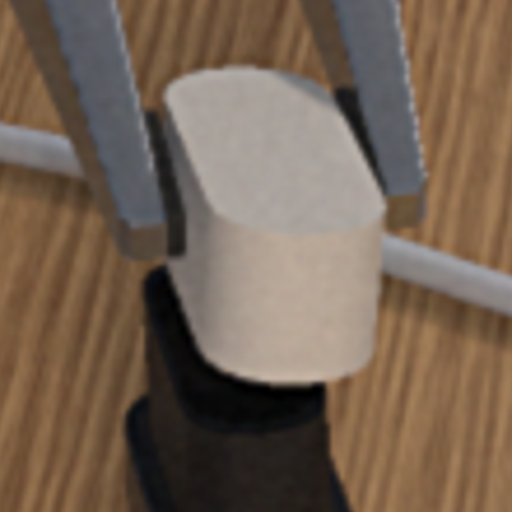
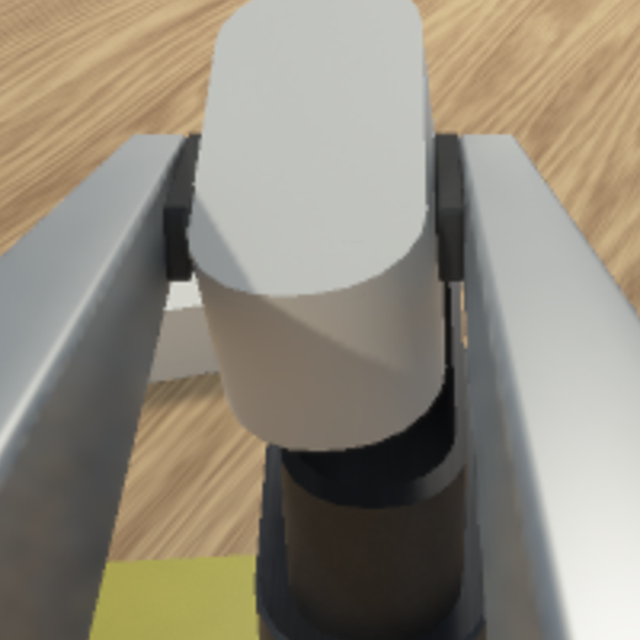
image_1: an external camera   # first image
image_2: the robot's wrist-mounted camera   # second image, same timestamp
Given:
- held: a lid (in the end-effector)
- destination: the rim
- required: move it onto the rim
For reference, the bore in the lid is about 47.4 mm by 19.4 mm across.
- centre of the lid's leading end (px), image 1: [262, 292]
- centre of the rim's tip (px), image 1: [232, 340]
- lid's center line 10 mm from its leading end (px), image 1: [267, 220]
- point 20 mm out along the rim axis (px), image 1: [226, 201]
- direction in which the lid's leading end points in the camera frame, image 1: [-0.07, 0.89, 0.46]
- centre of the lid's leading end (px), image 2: [339, 271]
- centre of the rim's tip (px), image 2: [375, 340]
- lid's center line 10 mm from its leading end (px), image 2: [326, 197]
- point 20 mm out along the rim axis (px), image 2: [373, 190]
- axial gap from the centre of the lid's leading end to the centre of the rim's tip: 7.7 mm
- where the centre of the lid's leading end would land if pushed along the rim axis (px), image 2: [340, 326]
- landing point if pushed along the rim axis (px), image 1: [264, 345]
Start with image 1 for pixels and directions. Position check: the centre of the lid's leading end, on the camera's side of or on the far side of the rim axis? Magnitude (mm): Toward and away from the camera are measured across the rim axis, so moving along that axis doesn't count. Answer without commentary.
1.7 mm to the camera's side
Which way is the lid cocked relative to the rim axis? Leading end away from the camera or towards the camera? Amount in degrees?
3° towards
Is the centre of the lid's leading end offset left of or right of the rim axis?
right
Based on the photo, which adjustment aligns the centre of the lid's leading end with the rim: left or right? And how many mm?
4.1 mm left
